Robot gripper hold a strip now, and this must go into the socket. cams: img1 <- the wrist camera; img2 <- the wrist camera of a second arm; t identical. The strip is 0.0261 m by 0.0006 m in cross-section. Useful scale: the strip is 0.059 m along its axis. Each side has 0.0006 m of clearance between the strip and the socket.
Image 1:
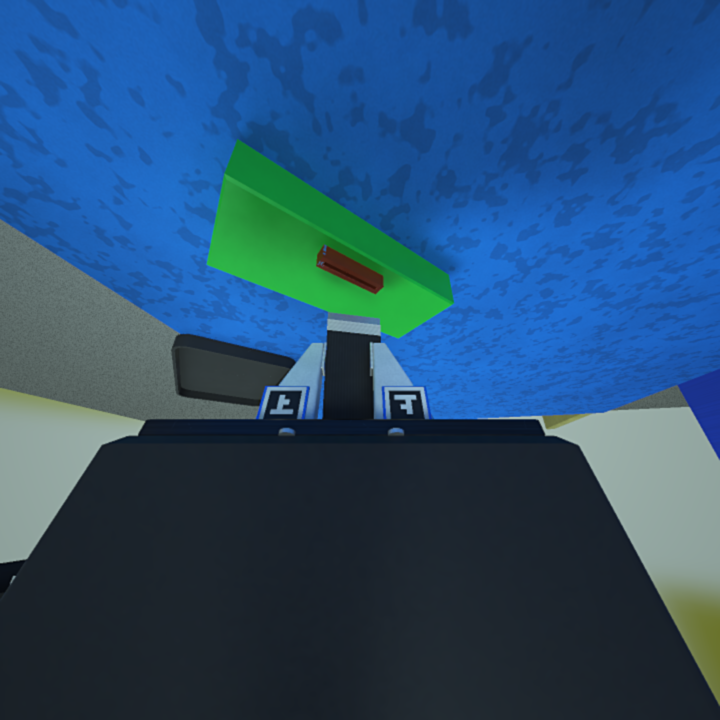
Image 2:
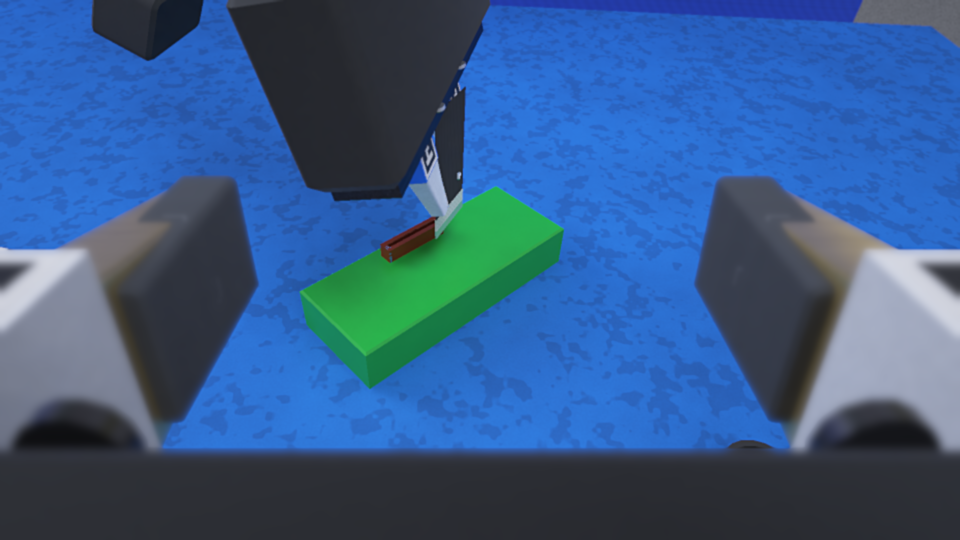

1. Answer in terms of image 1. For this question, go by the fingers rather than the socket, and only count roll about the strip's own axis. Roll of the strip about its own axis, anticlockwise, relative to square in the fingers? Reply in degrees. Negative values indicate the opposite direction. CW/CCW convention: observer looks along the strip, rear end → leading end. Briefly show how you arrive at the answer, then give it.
Across its leading end, its midline runs from (329, 312) to (378, 318)
Square in the fingers, that would run from (329, 315) to (379, 315)
So it's rolled about 13° clockwise
Answer: -13
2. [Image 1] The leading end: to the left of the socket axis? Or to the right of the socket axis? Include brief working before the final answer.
Leading end at (354, 315), socket at (351, 277)
Gap along the axis ≈ 9.0 mm
Pushed straight in, it lands at (354, 301)
Its miss has a component of 3.2 px to the right
Scale that way ≈ 2.08 px/mm
Offset = 3.2 / 2.08 = 1.5 mm
Answer: right
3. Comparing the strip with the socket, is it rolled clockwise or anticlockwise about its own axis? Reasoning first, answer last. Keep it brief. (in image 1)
Across its leading end, its midline runs from (329, 312) to (378, 318)
Matched to the socket, that would run from (332, 306) to (374, 323)
So it's rolled about 22° anticlockwise
Answer: anticlockwise
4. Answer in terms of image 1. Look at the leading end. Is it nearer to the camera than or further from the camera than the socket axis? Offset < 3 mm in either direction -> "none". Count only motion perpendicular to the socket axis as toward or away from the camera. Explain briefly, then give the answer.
Image 1: leading end at (354, 315), socket at (351, 277)
Image 2: leading end at (449, 222), socket at (412, 232)
Let g be the gap along the axis, d the offset away from image 1's camera, and s the offset to the right in image 1
s ≈ 1.5 mm
In image 1 it looks 18.1 mm out along the axis: 0.72 g + 0.69 d - 0.01 s = 18.1
In image 2 it looks 4.2 mm out along the axis: 0.77 g - 0.21 d + 0.6 s = 4.2
Solving: g = 8.9 mm, d = 17.0 mm
Answer: further
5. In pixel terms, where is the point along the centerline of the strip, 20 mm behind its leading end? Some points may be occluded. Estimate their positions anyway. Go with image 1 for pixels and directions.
(354, 351)
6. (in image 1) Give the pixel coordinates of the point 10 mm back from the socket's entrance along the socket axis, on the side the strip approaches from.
(351, 294)
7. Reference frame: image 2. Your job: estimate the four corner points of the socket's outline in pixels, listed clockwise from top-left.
(387, 244), (434, 219), (436, 221), (390, 246)
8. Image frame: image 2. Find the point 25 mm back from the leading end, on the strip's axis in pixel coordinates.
(449, 175)
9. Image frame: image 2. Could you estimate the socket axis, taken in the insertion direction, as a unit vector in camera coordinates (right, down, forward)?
[-0.04, 0.73, 0.68]
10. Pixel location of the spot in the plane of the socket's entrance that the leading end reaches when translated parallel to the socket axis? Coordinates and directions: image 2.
(448, 237)
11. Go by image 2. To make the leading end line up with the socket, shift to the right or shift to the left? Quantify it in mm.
16.5 mm left
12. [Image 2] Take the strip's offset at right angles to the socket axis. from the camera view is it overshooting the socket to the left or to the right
to the right
